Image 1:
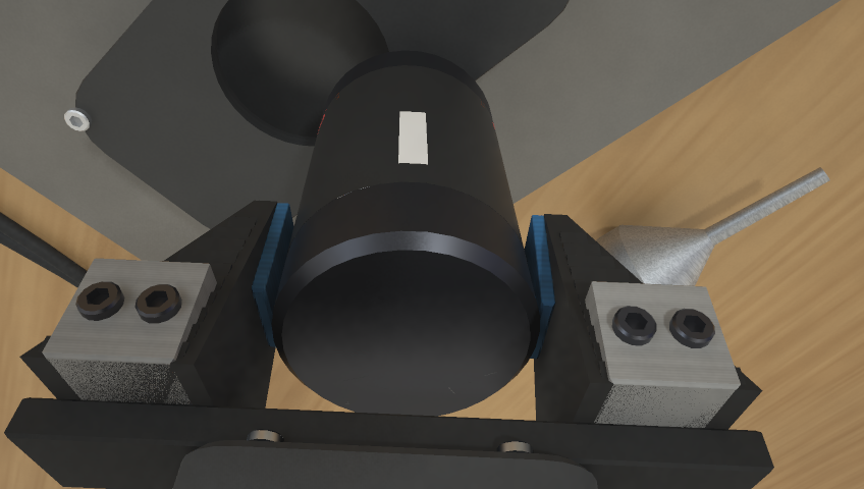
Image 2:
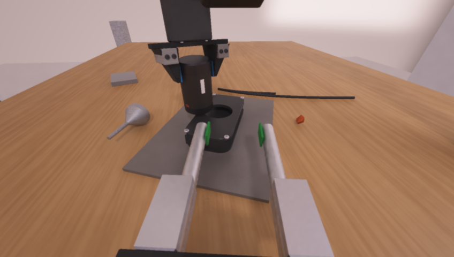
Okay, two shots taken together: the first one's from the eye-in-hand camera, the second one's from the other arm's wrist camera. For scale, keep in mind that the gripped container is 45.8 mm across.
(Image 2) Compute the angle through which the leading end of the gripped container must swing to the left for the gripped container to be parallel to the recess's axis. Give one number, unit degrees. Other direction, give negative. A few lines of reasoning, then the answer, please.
Leading end at [199, 107]
50 mm back along its center line: [195, 78]
If it were straight, that would be at [196, 77]
The difference has a component of 0.9 px to the left
At about 0.69 px/mm, that's 0.9 / 0.69 = 1.3 mm
Its rear end leans asin(1.3 / 50) = 1° that way, so its leading end points to the right
Final answer: 1

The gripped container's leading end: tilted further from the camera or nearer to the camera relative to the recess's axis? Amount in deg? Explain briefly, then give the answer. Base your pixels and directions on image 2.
If it were straight, the gripped container would be seen about 62° from end-on
It's seen about 60° from end-on
Its rear end leans 62 - 60 = 2° nearer to the camera, so its leading end points further from the camera
Final answer: Further, 2 degrees

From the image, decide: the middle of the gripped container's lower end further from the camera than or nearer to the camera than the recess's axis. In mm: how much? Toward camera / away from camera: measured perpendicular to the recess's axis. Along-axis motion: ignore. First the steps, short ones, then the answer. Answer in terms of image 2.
Image 2: leading end at [199, 107], recess at [218, 110]
Image 1: leading end at [407, 130], recess at [302, 68]
Let g be the gap along the axis, d the offset away from image 2's camera, and s the offset to the right in image 2
s ≈ -31.4 mm
In image 2 it looks 5.2 mm out along the axis: 0.88 g + 0.48 d + 0.03 s = 5.2
In image 1 it looks 2.1 mm out along the axis: 0.45 g + 0.89 d - 0.01 s = 2.1
Solving: g = 8.1 mm, d = -2.1 mm
Final answer: Nearer, 2.1 mm
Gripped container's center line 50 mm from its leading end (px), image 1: [407, 245]
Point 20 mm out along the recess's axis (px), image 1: [287, 103]
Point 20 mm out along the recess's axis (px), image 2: [218, 100]
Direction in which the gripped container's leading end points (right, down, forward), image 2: [0.01, 0.79, 0.61]
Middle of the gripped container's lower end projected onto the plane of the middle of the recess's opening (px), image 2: [199, 112]
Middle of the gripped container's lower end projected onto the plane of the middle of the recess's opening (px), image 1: [409, 115]

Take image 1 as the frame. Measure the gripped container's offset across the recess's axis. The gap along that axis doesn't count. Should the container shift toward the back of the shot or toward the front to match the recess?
Toward the front
